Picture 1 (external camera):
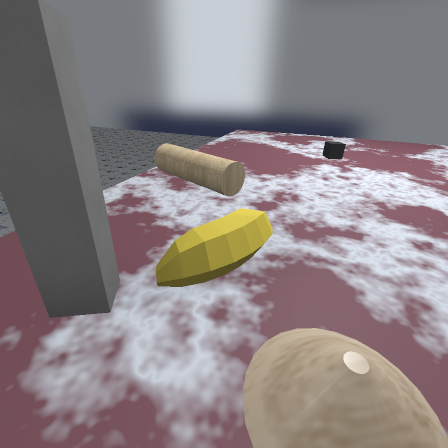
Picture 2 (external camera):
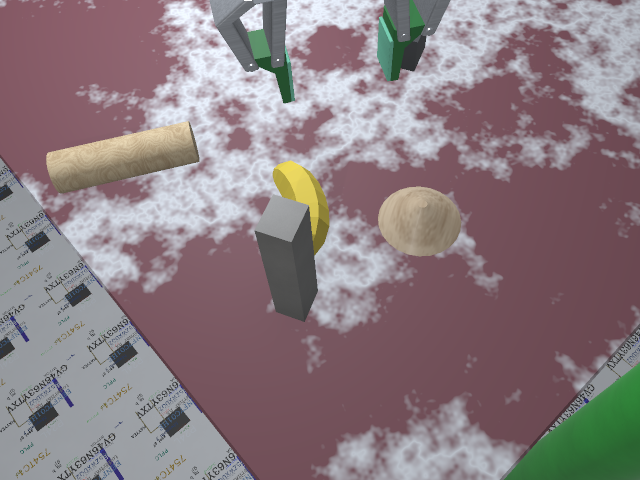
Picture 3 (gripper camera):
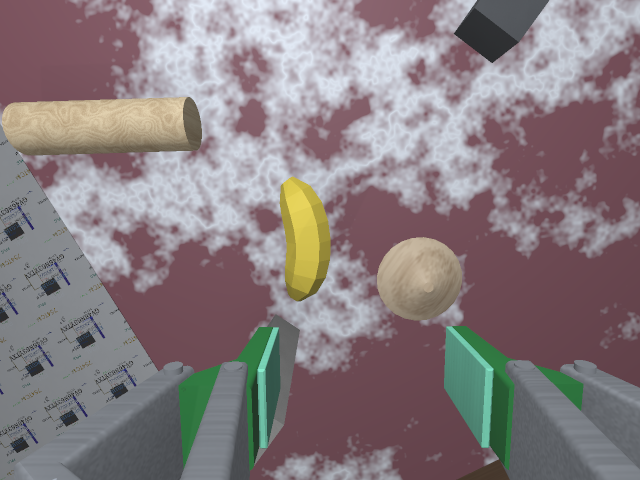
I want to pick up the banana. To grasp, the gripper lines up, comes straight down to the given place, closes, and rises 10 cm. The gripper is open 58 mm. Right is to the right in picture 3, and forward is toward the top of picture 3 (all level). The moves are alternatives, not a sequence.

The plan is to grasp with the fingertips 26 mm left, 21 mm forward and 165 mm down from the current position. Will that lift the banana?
Yes

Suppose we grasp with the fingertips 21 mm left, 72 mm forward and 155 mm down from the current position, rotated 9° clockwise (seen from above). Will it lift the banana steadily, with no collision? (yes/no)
no

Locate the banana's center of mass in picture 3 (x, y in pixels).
[304, 241]
